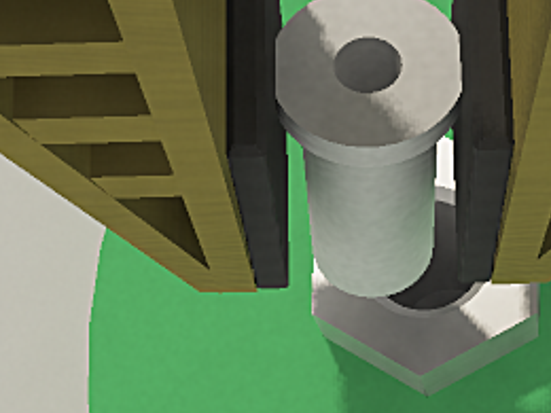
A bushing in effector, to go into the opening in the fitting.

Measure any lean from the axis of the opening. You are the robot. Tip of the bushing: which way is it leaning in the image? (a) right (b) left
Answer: b
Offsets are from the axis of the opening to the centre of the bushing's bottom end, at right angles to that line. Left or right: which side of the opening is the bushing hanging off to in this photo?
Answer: left
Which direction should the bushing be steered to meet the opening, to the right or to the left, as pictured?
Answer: It should be steered to the right.
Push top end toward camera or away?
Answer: toward
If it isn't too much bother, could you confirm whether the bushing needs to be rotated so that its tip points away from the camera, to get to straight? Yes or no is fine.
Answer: Yes
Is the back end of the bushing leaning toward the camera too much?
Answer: No
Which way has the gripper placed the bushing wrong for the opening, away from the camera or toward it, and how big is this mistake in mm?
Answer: Toward the camera, 1.5 mm.
